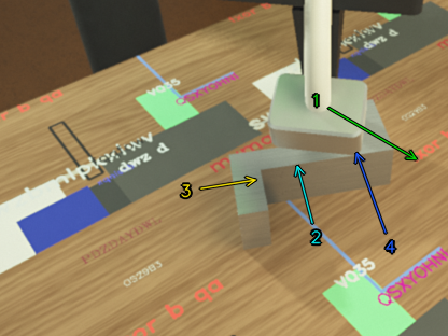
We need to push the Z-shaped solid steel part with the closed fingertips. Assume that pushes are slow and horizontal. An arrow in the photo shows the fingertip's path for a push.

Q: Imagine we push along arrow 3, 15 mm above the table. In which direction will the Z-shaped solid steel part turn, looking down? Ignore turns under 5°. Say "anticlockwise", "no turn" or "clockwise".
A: no turn

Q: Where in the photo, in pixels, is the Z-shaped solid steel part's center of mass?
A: (312, 169)
